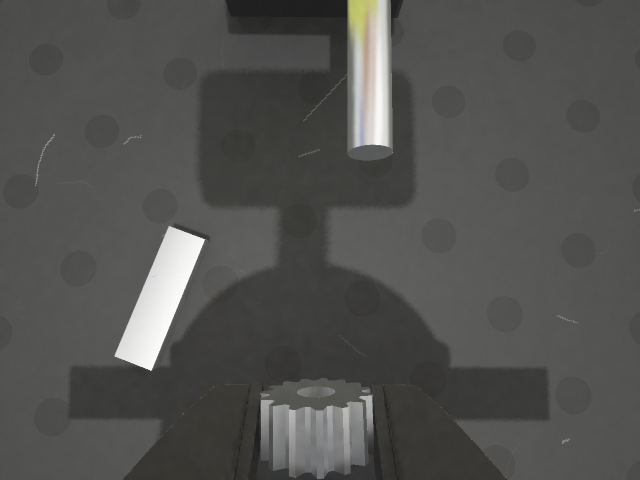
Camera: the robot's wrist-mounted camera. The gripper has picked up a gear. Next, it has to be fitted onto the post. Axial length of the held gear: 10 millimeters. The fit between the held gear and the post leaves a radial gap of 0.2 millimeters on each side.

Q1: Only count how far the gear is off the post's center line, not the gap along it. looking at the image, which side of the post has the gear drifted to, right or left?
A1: left

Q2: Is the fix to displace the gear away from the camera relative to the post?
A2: No

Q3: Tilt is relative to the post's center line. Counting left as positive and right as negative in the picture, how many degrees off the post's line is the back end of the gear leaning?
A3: -2°

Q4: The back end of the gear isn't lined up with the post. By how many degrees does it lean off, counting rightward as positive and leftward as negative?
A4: +2°

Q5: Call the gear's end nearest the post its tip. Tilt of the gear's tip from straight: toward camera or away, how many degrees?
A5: Away, 5°
